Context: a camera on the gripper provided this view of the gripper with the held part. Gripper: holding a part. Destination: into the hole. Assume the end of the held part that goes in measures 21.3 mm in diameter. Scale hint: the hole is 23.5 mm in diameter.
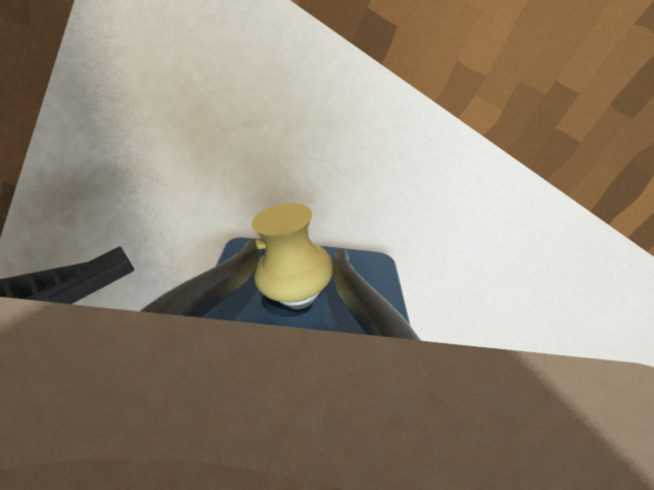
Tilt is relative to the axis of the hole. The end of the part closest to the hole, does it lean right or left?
It leans right.

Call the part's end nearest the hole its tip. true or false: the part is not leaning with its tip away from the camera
false

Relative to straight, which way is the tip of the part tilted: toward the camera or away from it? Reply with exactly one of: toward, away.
away

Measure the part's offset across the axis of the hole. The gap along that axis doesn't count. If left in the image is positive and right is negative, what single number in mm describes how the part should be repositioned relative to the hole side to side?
+5.9 mm

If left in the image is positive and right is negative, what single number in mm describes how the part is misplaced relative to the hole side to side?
-5.9 mm

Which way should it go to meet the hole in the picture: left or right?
Left
